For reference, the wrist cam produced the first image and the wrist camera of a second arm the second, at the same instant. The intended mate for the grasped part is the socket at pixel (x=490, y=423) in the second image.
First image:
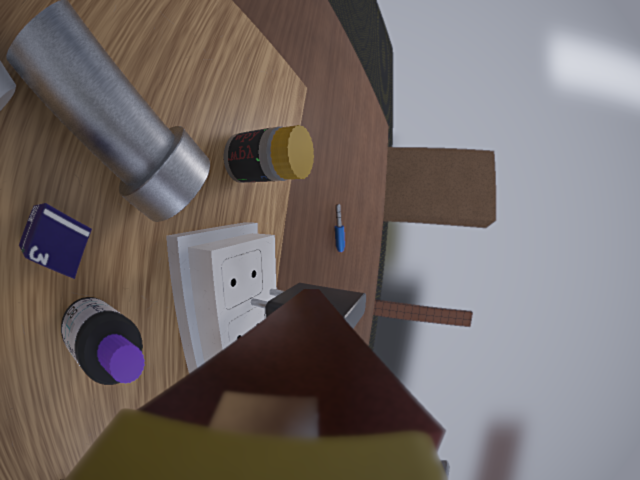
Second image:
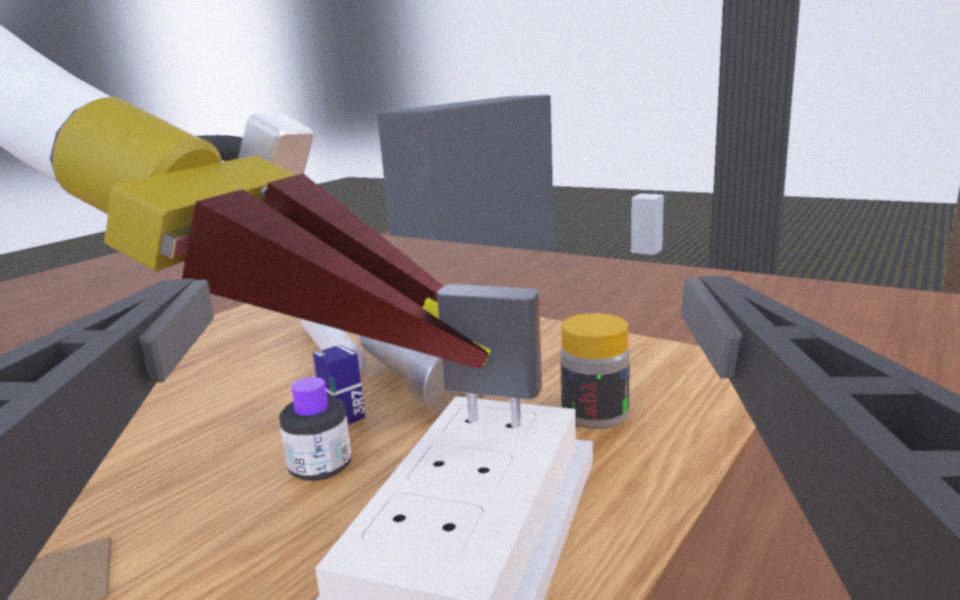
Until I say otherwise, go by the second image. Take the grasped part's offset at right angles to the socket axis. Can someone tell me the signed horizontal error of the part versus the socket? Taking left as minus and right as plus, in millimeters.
+2.1 mm
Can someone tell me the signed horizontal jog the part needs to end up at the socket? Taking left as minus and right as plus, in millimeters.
-2.1 mm
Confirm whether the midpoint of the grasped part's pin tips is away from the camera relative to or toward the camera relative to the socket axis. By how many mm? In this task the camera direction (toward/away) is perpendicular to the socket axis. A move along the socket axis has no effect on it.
toward, 13.8 mm
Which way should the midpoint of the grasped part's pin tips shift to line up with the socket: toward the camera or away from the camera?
away
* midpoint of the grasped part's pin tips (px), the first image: (261, 296)
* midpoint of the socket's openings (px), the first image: (244, 278)
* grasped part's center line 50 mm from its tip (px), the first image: (340, 312)
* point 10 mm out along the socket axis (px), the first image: (257, 280)
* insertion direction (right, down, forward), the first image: [-0.91, -0.08, 0.41]
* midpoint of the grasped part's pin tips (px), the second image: (494, 423)
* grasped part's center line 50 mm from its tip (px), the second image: (488, 311)
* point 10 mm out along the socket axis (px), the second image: (488, 402)
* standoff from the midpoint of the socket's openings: 7.4 mm
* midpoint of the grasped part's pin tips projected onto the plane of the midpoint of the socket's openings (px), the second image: (495, 438)
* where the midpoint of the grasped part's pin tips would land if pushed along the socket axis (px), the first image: (252, 294)
